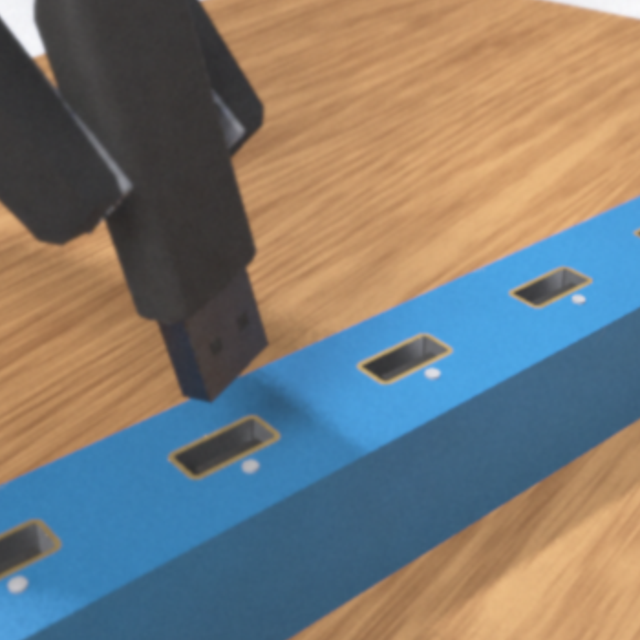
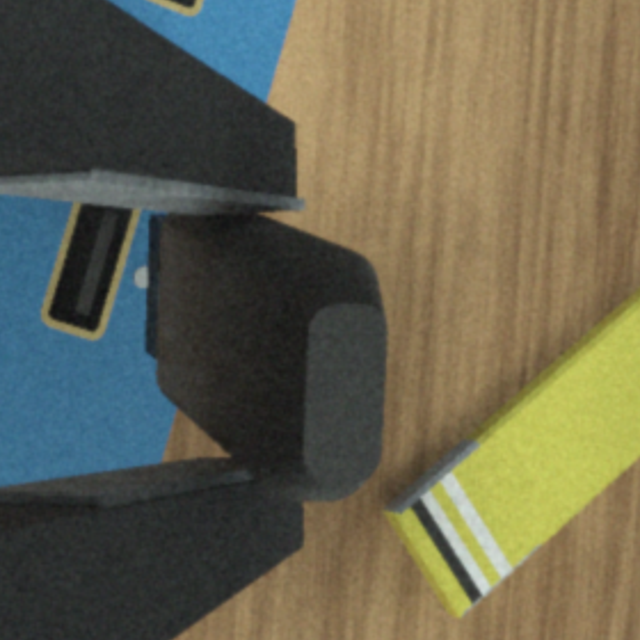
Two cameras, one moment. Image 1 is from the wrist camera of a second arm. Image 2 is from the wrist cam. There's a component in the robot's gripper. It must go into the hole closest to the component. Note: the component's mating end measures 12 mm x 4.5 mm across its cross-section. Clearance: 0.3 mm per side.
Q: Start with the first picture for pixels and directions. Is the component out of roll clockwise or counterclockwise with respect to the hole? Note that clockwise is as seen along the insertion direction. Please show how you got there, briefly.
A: Across its tip, its midline runs from (196, 401) to (255, 342)
Matched to the hole, that would run from (186, 397) to (266, 346)
So it's rolled about 18° counterclockwise
So: Counterclockwise
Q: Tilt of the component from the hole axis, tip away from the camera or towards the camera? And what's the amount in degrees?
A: 2 degrees towards
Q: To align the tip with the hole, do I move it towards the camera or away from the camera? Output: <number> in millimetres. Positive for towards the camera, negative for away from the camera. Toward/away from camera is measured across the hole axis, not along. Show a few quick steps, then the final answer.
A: The first picture: tip at (227, 371), hole at (224, 446)
The second picture: tip at (172, 283), hole at (91, 259)
Let g be the gap along the axis, d the offset away from the first picture's camera, and s the offset to the right in the first picture
s ≈ 0.6 mm
In the first picture it looks 8.7 mm out along the axis: 0.78 g + 0.62 d = 8.7
In the second picture it looks 6.9 mm out along the axis: 0.36 g - 0.58 d + 0.73 s = 6.9
Solving: g = 13.4 mm, d = -2.8 mm
So: -2.8
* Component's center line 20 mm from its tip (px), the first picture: (180, 222)
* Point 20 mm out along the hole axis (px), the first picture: (219, 311)
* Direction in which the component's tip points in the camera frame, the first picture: [0.23, 0.84, 0.50]
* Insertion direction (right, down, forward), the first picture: [0.00, 0.85, 0.52]
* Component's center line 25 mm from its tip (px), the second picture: (241, 327)
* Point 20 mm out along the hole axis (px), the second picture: (179, 261)
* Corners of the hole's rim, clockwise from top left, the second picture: (86, 185), (135, 203), (96, 334), (46, 317)
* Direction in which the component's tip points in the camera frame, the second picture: [-0.22, -0.14, 0.97]
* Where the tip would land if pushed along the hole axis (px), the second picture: (114, 280)
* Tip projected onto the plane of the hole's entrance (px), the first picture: (230, 460)
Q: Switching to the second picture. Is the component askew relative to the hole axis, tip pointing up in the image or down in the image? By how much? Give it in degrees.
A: 7 degrees up
